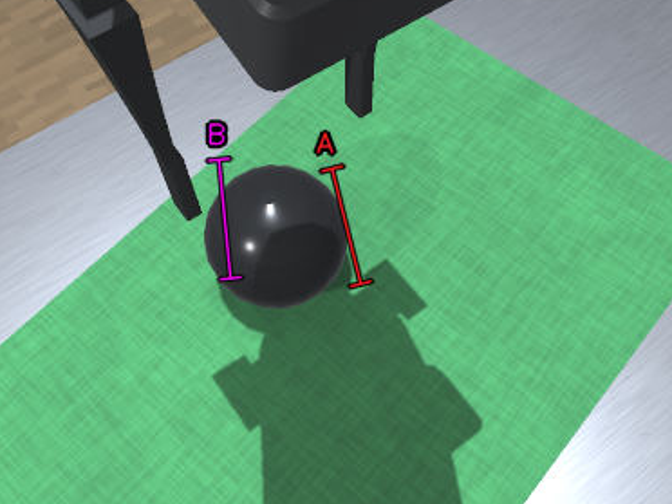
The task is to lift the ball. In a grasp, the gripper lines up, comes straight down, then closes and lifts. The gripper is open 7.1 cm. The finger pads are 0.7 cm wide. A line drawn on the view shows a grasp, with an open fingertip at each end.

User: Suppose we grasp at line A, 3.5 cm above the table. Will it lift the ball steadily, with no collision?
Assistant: No.
